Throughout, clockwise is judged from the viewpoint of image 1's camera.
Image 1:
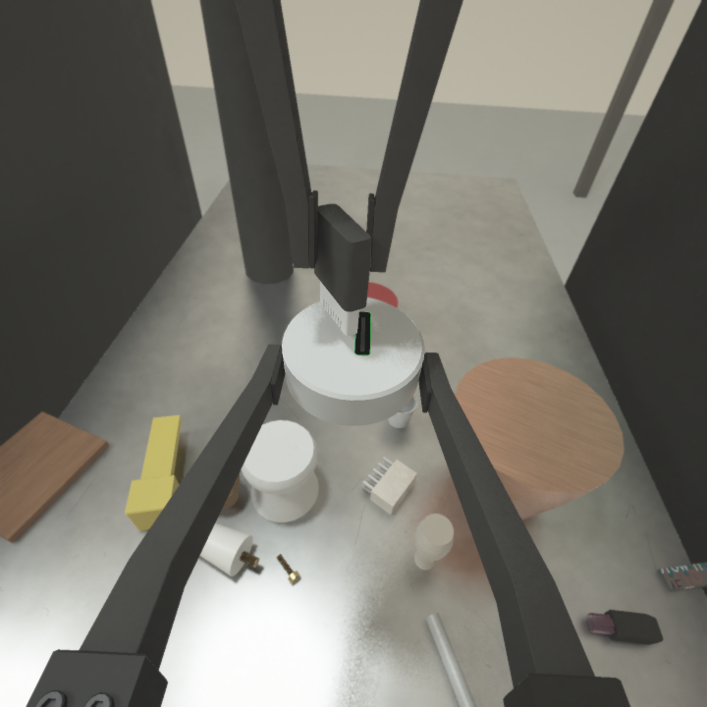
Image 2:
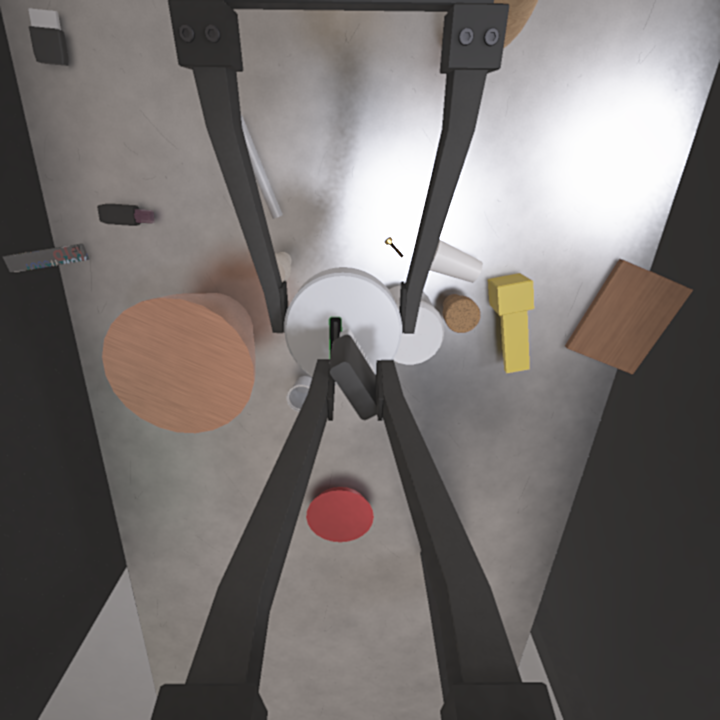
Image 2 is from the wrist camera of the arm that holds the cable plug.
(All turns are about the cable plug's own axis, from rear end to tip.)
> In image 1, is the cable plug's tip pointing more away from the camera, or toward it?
away
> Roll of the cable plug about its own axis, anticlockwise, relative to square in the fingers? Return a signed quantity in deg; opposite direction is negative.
30
